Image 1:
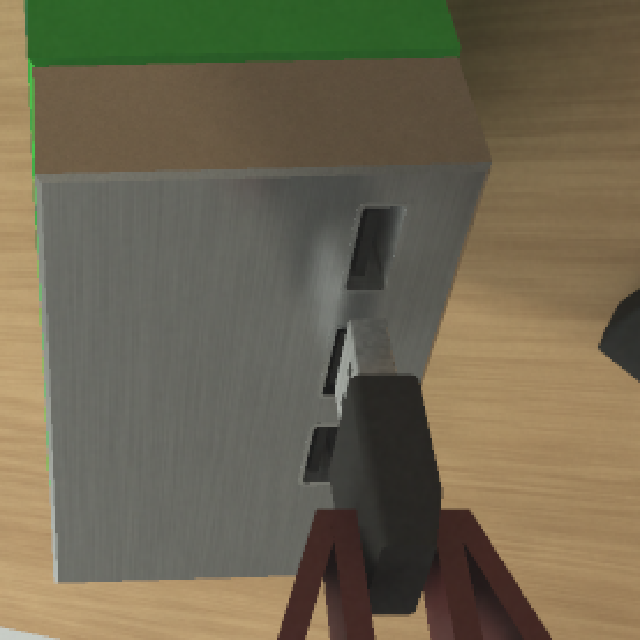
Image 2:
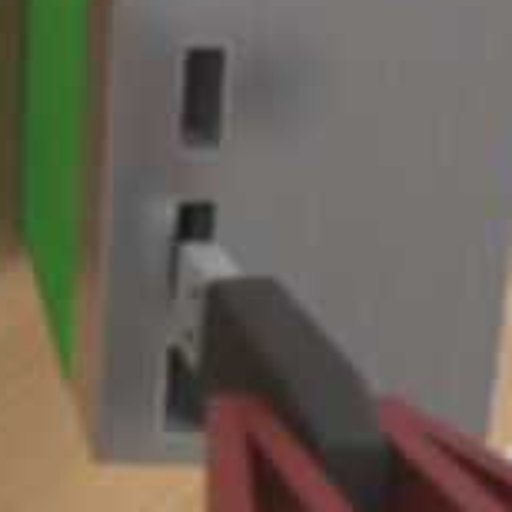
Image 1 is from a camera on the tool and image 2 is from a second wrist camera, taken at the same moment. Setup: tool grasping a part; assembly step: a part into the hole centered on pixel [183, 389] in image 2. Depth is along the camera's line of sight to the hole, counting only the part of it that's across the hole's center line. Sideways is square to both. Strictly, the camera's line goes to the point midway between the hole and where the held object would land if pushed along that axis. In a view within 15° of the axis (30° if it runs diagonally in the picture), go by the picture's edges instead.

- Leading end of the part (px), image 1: (359, 354)
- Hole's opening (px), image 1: (374, 249)
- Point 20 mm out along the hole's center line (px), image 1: (405, 380)
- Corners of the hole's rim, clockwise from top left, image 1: (362, 207), (407, 206), (385, 289), (344, 290)
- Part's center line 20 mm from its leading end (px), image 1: (380, 475)
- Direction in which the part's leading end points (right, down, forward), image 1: [0.01, -0.78, 0.62]
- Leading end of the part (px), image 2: (194, 289)
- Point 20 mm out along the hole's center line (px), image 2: (240, 497)
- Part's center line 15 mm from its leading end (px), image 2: (244, 363)
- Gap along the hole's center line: 2.6 mm
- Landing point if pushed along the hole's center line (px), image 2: (187, 280)
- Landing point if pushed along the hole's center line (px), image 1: (356, 339)

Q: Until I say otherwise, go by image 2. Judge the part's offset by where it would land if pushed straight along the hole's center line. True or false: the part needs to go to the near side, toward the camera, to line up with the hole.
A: False

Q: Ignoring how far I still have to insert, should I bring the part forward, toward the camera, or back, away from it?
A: I should bring it back.

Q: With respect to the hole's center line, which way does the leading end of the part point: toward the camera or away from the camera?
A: Toward

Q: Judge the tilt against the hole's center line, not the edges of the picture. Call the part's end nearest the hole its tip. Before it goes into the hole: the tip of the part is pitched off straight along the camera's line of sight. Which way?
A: Toward the lens

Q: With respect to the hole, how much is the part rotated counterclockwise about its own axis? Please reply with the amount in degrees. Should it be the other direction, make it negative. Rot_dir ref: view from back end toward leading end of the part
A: 0

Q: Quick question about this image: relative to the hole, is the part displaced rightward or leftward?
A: It's displaced rightward.
